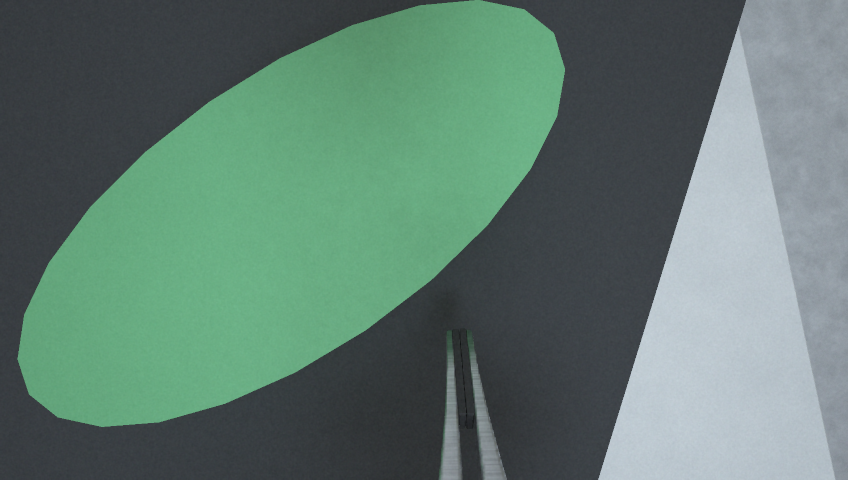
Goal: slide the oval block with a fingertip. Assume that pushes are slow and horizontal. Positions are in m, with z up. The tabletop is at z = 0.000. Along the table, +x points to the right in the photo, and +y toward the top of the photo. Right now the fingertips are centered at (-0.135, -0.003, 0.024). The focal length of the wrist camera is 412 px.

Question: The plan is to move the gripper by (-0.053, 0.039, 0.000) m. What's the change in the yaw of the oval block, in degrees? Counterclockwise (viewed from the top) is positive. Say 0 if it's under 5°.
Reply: 0
